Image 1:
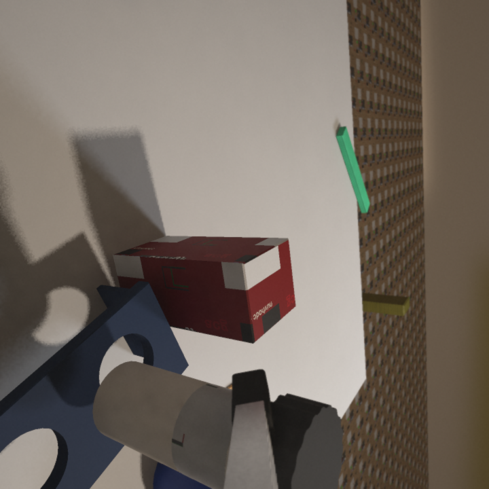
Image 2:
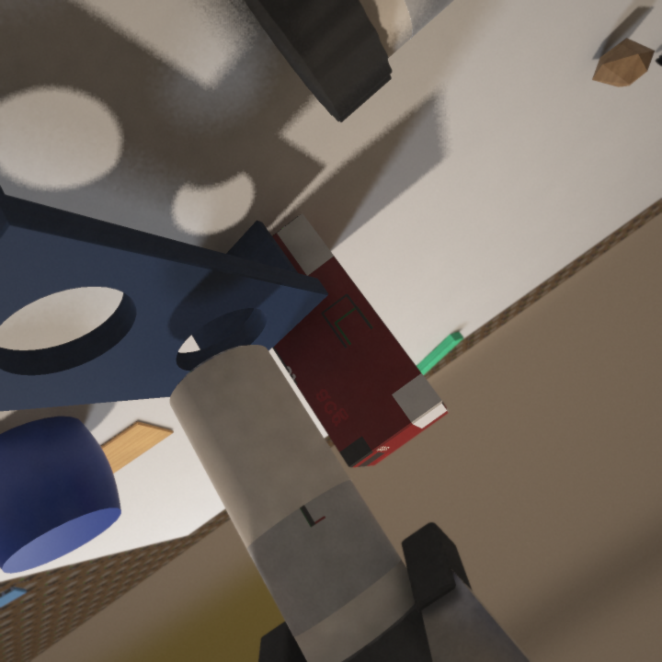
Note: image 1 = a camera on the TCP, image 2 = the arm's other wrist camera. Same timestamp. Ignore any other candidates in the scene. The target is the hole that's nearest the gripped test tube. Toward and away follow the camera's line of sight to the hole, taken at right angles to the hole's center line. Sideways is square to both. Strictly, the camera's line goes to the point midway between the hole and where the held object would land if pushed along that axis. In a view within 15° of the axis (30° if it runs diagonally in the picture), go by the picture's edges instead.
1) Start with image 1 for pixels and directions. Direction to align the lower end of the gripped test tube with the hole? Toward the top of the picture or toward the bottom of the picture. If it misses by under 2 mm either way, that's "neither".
Up
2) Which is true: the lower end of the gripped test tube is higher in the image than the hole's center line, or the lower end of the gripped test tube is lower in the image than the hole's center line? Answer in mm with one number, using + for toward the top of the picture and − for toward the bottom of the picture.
-10.8
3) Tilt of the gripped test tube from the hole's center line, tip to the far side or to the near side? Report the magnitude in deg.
0°
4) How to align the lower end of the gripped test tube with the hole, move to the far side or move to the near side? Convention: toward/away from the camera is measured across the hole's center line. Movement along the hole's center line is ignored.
Far side
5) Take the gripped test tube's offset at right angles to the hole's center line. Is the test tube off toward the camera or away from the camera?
toward the camera
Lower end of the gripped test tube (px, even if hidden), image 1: (123, 397)
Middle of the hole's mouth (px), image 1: (128, 367)
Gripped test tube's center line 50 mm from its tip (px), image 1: (233, 440)
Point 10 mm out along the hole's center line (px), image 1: (144, 372)
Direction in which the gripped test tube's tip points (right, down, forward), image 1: [-0.82, -0.03, 0.57]
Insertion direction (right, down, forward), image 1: [-0.82, -0.03, 0.57]
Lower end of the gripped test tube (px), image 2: (219, 375)
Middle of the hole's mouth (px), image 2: (223, 340)
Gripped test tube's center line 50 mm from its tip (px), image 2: (330, 565)
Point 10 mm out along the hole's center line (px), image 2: (240, 369)
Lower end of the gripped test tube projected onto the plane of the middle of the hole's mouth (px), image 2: (194, 332)
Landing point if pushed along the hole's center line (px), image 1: (100, 388)
